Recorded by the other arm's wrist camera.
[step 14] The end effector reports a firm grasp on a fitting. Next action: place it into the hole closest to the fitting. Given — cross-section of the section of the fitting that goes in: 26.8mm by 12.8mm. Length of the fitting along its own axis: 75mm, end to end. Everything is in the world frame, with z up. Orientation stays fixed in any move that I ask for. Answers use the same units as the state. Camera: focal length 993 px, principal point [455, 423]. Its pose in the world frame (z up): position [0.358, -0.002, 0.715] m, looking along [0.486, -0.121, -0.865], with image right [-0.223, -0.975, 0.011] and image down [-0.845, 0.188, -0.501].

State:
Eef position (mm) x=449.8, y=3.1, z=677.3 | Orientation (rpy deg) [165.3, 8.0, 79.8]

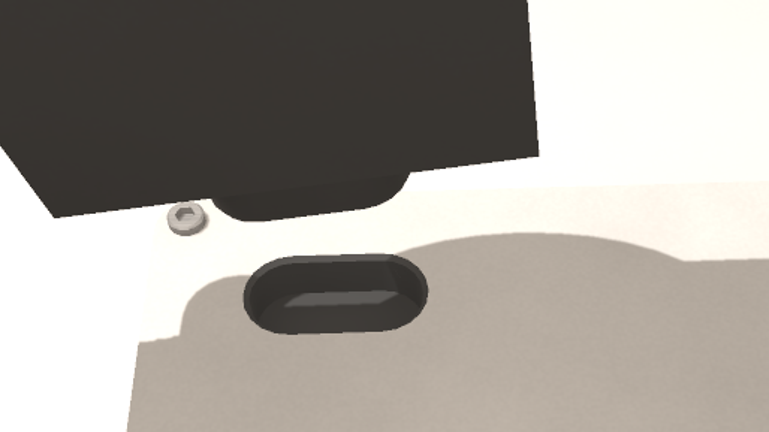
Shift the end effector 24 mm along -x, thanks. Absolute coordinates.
x=425.8, y=3.1, z=677.3
